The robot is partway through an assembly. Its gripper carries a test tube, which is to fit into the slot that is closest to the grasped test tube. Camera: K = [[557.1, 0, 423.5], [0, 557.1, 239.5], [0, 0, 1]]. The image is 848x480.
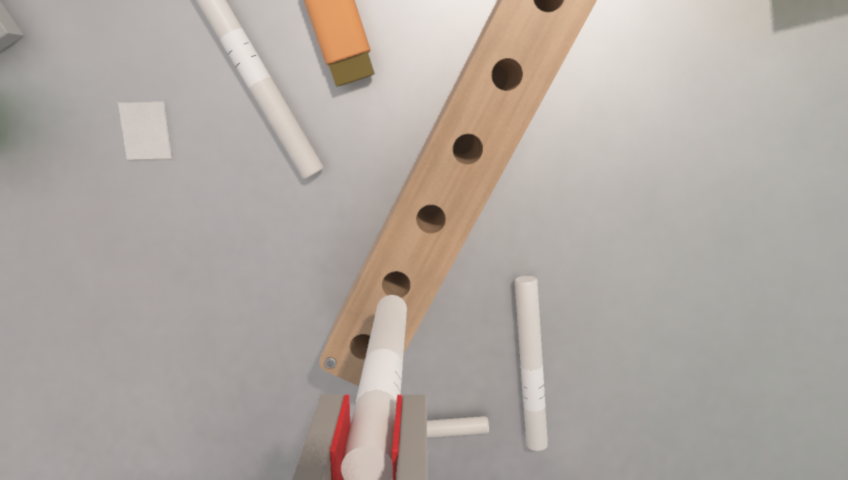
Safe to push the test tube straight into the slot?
Yes. It's lined up and straight, so guide it straight in.

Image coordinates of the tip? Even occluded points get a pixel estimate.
(392, 308)

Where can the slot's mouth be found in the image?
(396, 284)

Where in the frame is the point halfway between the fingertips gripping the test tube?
(374, 423)

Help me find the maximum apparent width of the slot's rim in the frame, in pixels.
29 px

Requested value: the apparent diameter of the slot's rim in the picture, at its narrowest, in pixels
27 px

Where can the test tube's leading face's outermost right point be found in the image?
(405, 310)

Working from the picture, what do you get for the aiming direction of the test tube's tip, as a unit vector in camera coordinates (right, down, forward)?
[0.00, -0.25, 0.97]

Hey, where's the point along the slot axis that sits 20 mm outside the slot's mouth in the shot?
(394, 299)

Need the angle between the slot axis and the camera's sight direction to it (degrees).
19 degrees

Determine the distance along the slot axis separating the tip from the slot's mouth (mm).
30.2 mm

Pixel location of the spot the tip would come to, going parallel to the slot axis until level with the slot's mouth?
(395, 284)

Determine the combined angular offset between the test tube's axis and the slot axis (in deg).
0 degrees
